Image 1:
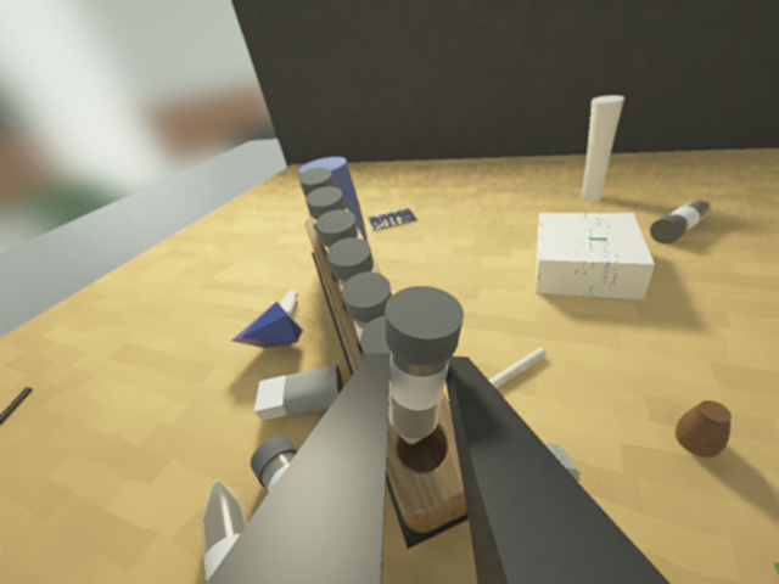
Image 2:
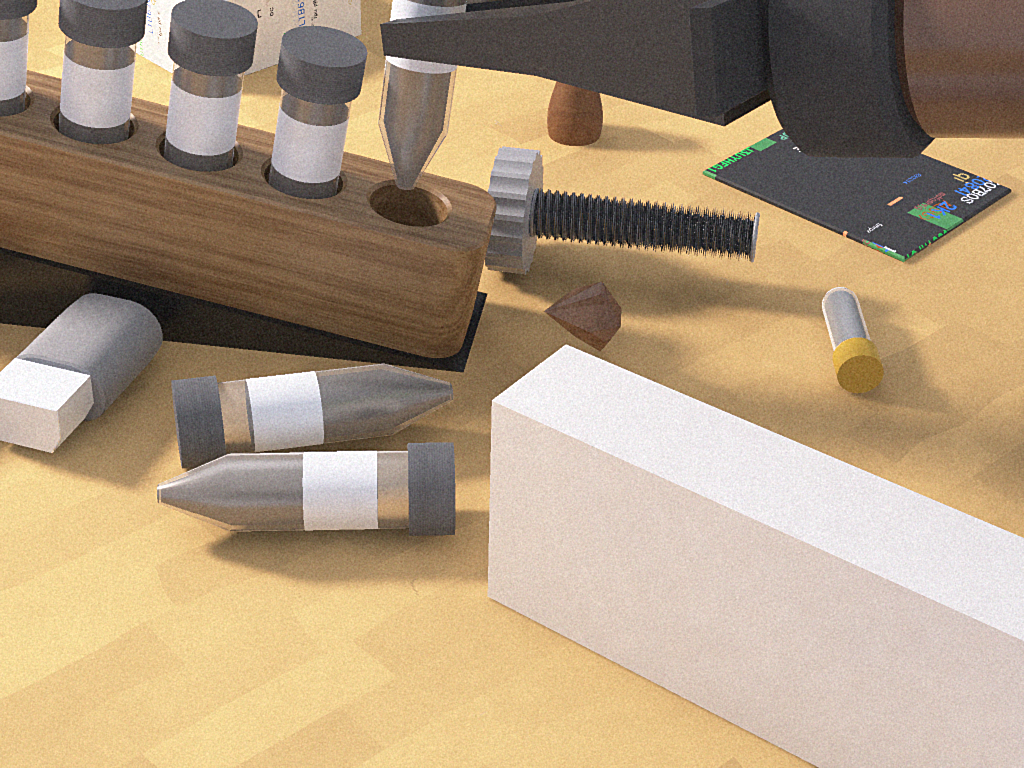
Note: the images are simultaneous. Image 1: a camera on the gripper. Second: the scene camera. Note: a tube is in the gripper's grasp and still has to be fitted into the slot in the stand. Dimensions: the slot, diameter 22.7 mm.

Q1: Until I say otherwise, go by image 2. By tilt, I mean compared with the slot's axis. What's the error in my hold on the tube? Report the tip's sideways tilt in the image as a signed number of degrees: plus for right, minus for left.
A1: 3°
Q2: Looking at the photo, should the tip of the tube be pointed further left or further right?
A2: It should be pointed further left.
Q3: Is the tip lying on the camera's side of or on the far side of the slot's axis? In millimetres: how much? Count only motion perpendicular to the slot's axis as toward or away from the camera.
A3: 3.9 mm to the camera's side
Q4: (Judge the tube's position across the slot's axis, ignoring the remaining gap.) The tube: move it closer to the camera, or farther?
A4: Farther
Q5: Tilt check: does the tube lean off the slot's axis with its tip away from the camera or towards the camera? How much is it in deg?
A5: 10 deg towards
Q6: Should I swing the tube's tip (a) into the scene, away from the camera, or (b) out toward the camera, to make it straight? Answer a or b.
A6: a
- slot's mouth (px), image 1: (422, 444)
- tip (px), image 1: (411, 438)
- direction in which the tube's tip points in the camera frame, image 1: [-0.03, 0.78, 0.62]
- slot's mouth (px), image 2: (409, 202)
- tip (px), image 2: (405, 186)
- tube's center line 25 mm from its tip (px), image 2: (416, 102)
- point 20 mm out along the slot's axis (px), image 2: (421, 142)
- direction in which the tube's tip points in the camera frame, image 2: [-0.15, 0.88, 0.44]
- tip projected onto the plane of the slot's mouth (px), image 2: (400, 208)
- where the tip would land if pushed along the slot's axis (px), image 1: (412, 444)
